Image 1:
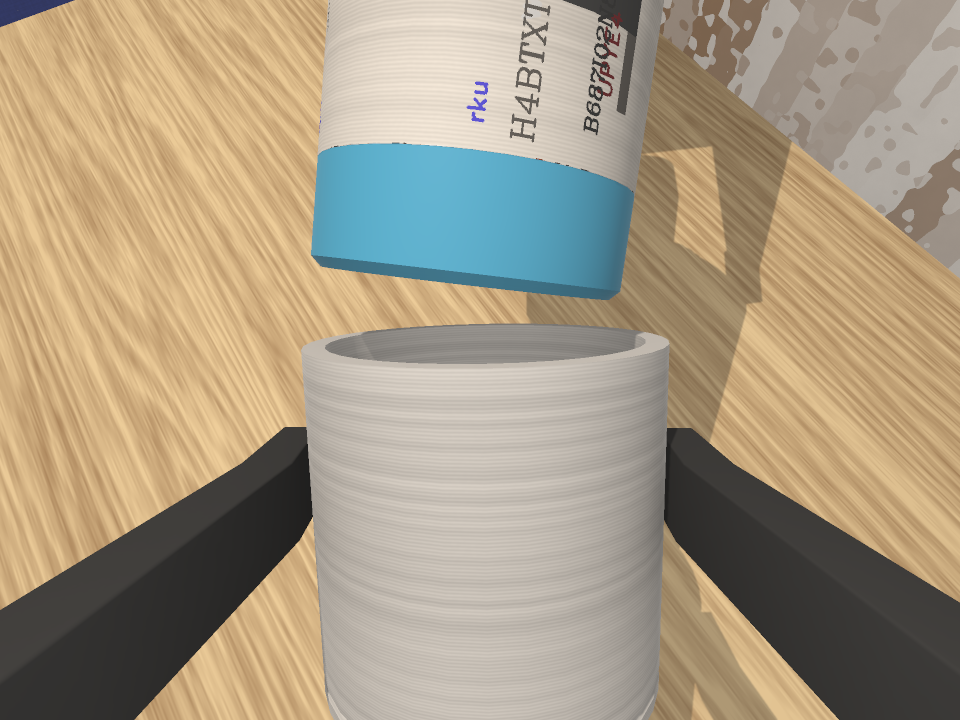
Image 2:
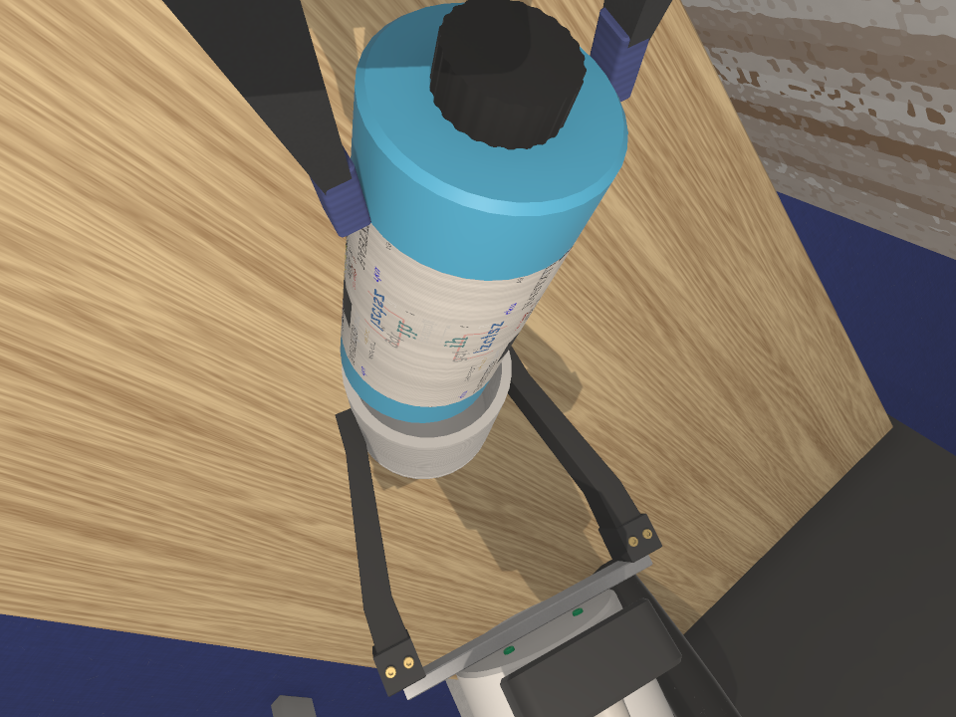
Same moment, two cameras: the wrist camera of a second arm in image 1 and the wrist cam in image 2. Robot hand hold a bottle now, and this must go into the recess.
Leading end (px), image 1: [466, 282]
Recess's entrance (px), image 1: [485, 339]
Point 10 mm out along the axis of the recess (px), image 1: [484, 292]
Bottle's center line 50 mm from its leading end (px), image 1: [493, 36]
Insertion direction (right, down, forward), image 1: [0.02, 0.99, 0.16]
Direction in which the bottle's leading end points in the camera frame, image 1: [-0.12, 0.98, 0.15]
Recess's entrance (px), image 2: [427, 364]
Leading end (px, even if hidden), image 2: [417, 352]
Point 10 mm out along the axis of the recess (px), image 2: [428, 356]
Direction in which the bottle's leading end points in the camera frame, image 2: [-0.22, 0.41, 0.88]
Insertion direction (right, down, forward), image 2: [-0.11, 0.36, 0.93]
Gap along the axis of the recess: 0.0120 m
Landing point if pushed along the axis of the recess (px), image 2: [417, 362]
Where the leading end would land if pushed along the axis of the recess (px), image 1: [468, 338]
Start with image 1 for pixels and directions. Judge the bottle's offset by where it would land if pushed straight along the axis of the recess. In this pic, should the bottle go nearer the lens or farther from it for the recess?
Nearer
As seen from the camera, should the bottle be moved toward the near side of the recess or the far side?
near
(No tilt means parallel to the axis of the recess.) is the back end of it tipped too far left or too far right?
right
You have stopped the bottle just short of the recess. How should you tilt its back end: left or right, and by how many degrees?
Left, 7.7°
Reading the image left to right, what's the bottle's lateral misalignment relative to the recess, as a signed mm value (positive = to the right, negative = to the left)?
-3.8 mm
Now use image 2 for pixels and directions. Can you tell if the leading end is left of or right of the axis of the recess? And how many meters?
Left, 0.0047 m
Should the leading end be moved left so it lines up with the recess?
No
